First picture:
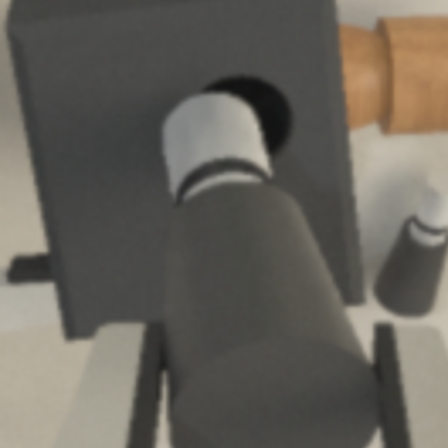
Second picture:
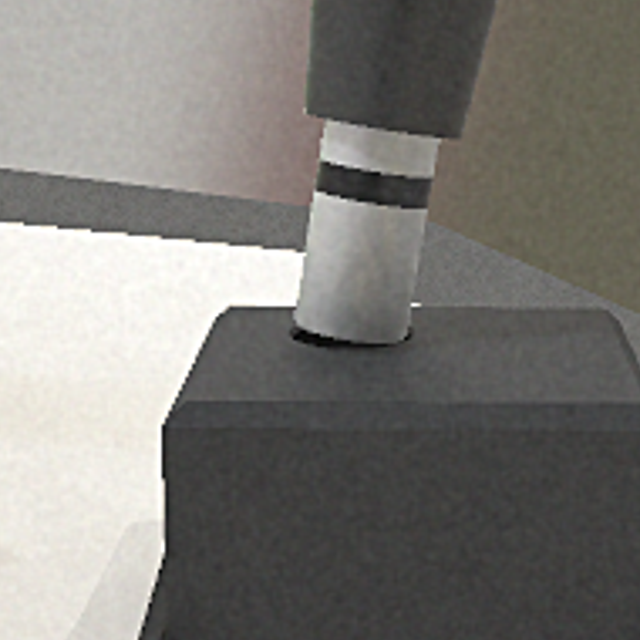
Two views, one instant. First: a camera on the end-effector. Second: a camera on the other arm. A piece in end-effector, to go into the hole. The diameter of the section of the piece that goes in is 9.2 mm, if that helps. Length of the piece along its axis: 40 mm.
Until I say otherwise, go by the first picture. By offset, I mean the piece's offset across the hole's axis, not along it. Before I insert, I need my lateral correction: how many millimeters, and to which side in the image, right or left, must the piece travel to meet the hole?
3 mm, right
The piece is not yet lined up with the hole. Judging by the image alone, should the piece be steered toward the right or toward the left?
Toward the right
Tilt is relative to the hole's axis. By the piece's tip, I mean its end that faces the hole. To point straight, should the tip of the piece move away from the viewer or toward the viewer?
away
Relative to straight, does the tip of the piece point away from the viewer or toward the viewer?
toward
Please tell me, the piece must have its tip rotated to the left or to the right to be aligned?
To the right.
